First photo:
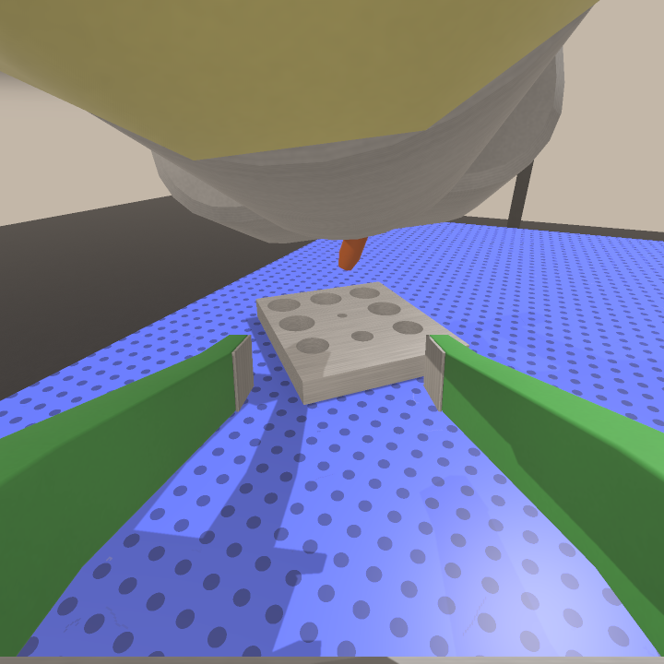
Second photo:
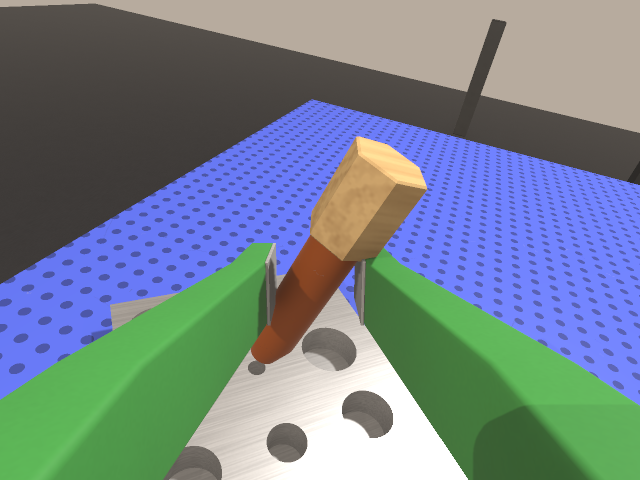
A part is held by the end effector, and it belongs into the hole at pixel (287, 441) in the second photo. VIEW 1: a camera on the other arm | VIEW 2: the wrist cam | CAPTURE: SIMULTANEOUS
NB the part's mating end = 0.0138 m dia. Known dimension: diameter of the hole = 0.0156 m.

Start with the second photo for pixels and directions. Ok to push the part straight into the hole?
Not yet. Tilt the part's tail end 19° left, pivoting on its lower end. Move the part 12.7 mm right. Then guide it straight in.
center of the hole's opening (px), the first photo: [362, 336]
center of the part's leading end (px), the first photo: [345, 267]
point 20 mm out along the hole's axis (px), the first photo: [363, 309]
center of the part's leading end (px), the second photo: [264, 351]
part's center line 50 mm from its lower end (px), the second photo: [342, 234]
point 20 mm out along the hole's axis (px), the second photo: [293, 410]
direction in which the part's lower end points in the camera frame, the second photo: [-0.46, 0.72, 0.53]
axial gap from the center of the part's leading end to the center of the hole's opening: 48.6 mm
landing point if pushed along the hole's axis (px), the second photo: [253, 438]
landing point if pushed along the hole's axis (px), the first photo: [344, 335]

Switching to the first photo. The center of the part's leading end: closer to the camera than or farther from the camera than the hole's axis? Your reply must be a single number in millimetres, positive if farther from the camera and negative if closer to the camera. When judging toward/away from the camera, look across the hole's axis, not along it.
0.4

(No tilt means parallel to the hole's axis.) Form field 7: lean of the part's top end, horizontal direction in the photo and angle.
Right, 19°

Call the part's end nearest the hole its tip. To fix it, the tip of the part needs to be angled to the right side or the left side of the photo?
It needs to be angled to the right side.
